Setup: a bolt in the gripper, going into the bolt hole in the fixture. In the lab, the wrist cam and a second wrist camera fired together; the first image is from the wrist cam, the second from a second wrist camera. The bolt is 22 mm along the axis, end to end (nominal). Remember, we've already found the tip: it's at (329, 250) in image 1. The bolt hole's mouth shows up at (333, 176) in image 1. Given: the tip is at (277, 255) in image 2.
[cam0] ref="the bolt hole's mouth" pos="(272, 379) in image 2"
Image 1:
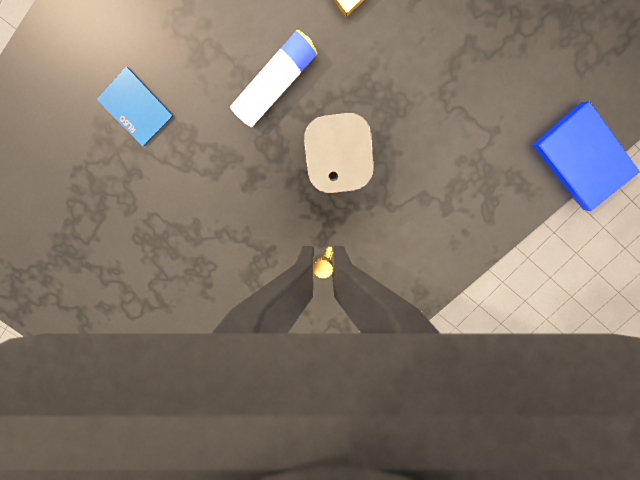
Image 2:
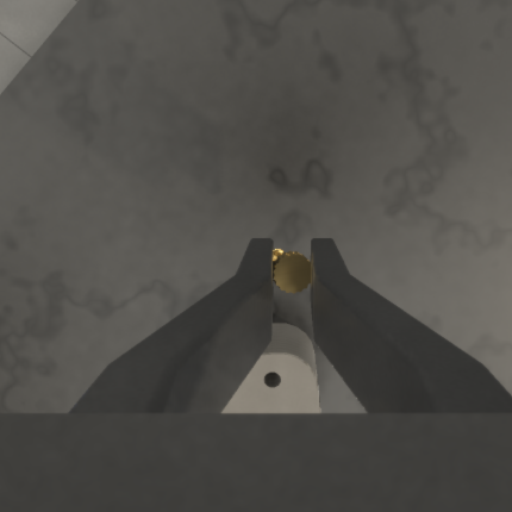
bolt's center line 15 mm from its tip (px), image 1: (324, 262)
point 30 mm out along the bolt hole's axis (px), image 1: (336, 182)
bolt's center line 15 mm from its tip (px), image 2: (288, 267)
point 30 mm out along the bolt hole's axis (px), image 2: (270, 440)
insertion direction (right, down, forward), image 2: [0.00, -0.27, 0.96]
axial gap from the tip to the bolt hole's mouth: 3.3 mm
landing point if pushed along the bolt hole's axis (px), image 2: (278, 251)
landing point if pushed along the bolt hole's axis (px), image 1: (329, 248)
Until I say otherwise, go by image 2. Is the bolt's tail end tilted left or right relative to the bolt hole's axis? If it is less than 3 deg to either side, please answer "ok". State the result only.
right
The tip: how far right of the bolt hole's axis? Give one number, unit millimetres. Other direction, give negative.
+0.2
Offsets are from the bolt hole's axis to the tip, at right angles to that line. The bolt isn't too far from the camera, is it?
No, it isn't.
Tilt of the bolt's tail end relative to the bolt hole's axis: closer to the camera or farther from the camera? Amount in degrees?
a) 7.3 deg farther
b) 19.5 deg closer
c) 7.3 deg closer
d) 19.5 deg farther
c
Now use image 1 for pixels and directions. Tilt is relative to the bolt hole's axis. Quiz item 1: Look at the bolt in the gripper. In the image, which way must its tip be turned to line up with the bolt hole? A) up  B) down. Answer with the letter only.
B
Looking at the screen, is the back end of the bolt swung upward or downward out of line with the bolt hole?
downward
